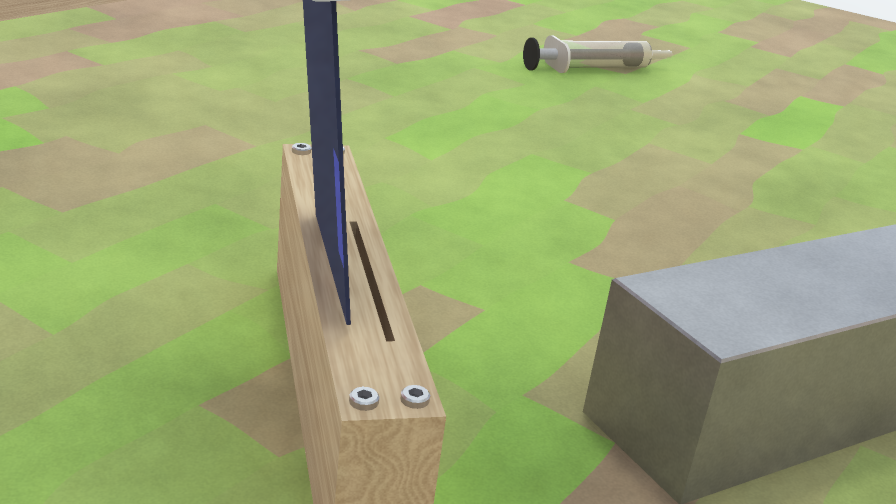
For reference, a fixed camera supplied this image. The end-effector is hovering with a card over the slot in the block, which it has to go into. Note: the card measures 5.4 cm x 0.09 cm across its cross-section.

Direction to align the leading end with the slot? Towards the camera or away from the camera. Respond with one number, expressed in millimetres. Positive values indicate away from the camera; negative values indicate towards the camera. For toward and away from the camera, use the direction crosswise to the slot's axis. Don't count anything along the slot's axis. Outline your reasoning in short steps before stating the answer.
Leading end at (331, 265), slot at (370, 275)
Gap along the axis ≈ 0.8 mm
Pushed straight in, it lands at (331, 267)
Its miss has a component of 4.3 px away from the camera
Scale that way ≈ 2.11 px/mm
Offset = 4.3 / 2.11 = 2.0 mm
Answer: -2.0

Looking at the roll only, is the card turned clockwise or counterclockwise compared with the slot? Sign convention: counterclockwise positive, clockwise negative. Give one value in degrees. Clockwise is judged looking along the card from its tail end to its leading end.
+1

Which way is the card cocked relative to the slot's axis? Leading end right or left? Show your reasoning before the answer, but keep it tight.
Leading end at (331, 265)
50 mm back along its center line: (320, 51)
If it were straight, that would be at (347, 52)
The difference has a component of 27.4 px left
At about 4.88 px/mm, that's 27.4 / 4.88 = 5.6 mm
Its tail end leans asin(5.6 / 50) = 6° that way, so its leading end points right
Answer: Right

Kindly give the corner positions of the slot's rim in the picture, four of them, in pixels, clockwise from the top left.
(349, 222), (357, 222), (394, 339), (385, 340)

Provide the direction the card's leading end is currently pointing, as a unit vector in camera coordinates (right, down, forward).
[-0.01, 0.89, 0.46]

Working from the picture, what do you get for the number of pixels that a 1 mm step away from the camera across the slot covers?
2.1

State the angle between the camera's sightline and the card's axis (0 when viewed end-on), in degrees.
62
